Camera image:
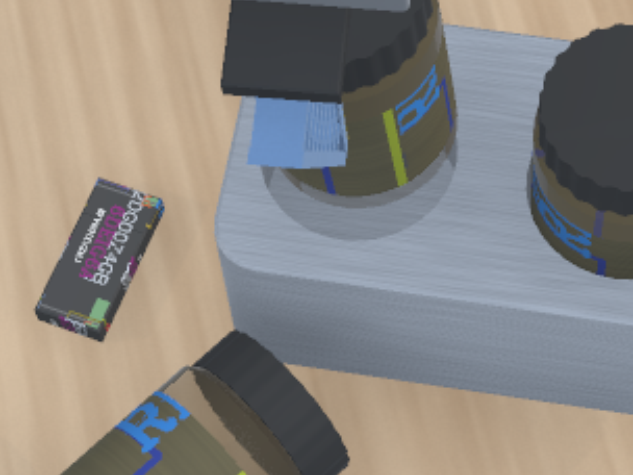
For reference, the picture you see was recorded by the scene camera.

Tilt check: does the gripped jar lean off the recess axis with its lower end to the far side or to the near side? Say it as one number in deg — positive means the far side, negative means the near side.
-1
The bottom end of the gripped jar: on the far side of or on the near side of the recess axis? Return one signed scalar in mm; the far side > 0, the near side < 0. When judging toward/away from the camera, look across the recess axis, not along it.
0
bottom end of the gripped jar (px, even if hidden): (363, 125)
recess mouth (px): (358, 150)
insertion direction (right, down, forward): [0.02, 0.53, 0.85]
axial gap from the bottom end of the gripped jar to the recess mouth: 12 mm
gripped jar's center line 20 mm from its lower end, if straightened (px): (359, 84)
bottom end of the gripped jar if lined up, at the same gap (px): (356, 125)
